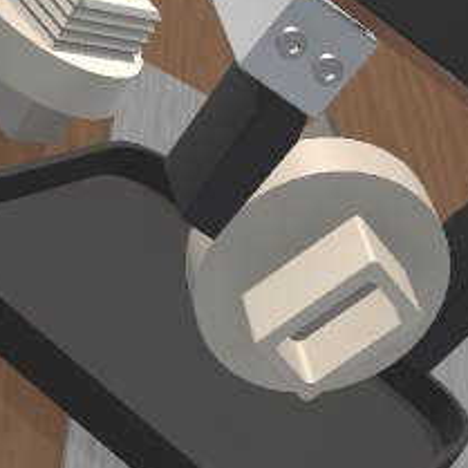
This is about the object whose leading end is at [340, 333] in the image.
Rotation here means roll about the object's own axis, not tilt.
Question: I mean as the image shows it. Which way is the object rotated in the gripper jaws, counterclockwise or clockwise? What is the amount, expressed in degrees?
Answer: 14° clockwise

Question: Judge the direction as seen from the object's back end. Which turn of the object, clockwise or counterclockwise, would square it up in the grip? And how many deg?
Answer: 14° clockwise

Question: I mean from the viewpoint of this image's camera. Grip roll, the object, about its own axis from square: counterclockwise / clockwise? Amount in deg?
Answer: 14° clockwise

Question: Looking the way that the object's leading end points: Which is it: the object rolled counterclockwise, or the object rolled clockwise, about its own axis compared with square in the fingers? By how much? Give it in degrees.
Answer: 14° counterclockwise
